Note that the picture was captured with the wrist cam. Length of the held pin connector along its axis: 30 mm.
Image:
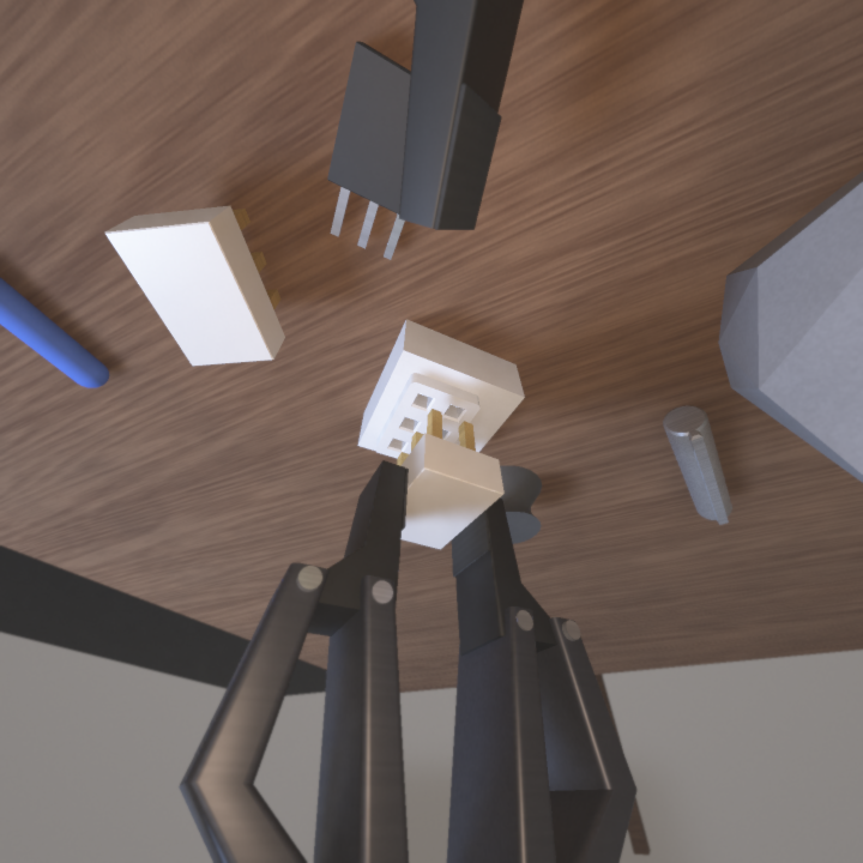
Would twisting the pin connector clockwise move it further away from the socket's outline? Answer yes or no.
Yes

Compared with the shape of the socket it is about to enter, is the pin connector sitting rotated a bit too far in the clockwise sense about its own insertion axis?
Yes

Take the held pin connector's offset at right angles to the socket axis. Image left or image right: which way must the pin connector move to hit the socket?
Image left

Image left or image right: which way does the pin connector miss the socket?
Image right

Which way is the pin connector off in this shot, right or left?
It's off to the right.
